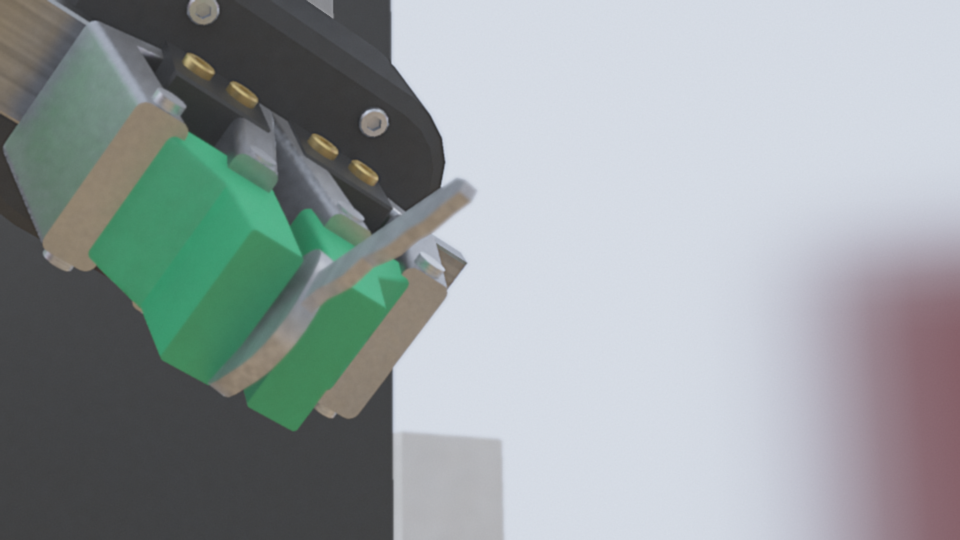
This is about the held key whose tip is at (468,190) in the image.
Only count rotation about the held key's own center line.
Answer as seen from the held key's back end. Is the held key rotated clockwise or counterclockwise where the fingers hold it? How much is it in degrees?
11 degrees counterclockwise

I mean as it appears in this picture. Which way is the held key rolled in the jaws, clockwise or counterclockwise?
Clockwise

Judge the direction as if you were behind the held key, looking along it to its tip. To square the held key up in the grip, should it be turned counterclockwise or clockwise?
Clockwise

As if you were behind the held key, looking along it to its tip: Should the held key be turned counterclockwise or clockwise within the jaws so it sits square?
Clockwise
